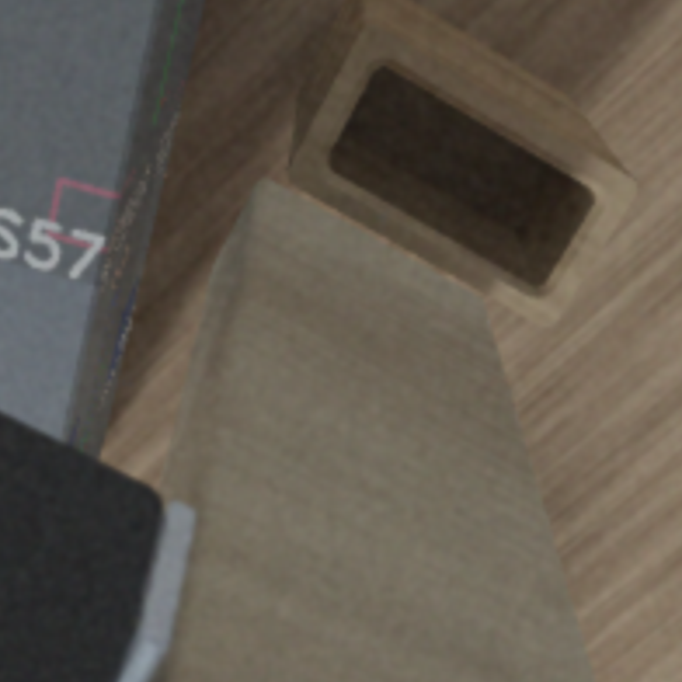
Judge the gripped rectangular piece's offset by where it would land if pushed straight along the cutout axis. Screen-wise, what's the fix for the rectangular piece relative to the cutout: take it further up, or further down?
Take it further up on the screen.
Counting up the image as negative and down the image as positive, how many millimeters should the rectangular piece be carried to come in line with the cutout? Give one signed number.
-9.3 mm
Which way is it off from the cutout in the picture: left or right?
Left
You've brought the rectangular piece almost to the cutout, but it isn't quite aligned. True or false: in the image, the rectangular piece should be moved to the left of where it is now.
False
